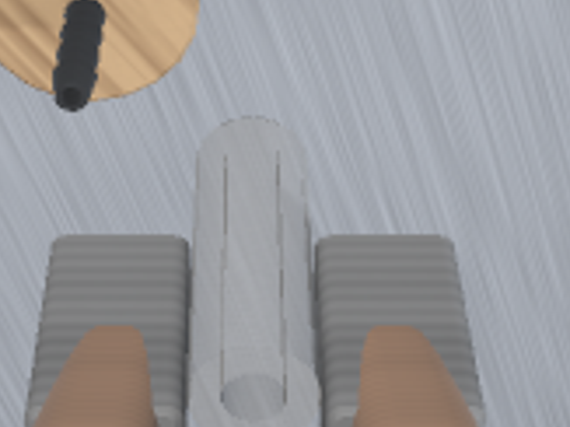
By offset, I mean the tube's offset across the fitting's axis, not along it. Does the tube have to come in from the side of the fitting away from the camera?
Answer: No
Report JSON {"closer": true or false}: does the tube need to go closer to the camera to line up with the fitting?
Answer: {"closer": false}
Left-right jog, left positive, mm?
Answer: 15.6 mm
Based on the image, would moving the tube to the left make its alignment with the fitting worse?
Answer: No
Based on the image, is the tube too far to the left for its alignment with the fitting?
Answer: No
